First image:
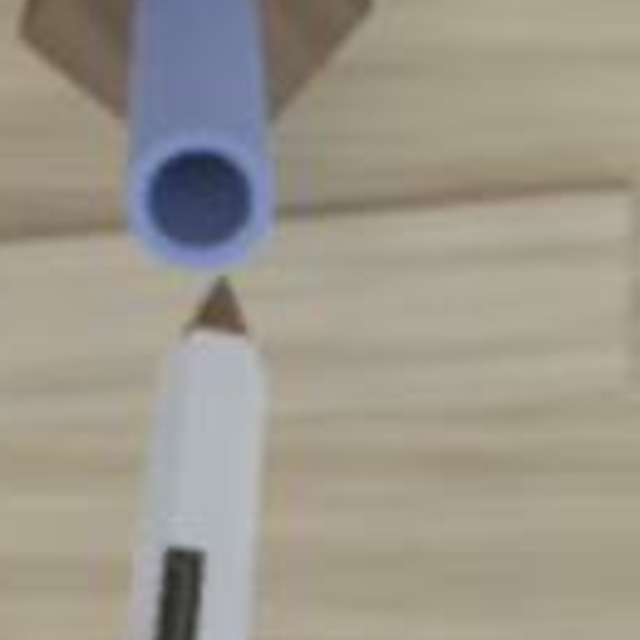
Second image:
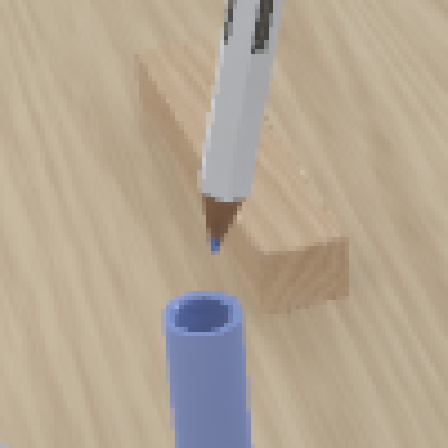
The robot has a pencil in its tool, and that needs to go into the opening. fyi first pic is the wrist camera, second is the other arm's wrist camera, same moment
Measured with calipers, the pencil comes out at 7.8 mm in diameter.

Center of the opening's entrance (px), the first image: (198, 201)
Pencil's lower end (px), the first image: (222, 279)
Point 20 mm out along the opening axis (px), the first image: (200, 312)
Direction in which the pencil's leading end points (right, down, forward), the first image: [0.05, -0.68, 0.73]
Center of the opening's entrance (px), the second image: (202, 313)
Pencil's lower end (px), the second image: (213, 251)
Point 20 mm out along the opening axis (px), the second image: (193, 194)
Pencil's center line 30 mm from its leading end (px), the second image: (244, 67)
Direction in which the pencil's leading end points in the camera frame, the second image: [-0.19, 0.80, 0.57]
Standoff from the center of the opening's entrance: 9 mm
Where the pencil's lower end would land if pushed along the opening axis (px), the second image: (217, 303)
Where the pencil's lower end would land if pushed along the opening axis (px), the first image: (220, 231)
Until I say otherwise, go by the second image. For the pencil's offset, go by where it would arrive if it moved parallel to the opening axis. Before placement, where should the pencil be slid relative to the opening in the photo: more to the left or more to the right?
It should be slid more to the left.
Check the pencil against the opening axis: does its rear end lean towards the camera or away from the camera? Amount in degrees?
Towards, 2.3 deg
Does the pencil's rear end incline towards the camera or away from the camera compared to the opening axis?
Towards
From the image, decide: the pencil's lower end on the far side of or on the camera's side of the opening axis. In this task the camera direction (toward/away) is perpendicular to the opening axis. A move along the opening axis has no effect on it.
Far side
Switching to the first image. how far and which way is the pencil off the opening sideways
2 mm right
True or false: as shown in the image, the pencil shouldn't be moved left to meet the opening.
False
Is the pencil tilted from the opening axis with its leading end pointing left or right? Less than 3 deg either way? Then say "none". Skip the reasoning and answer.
Right
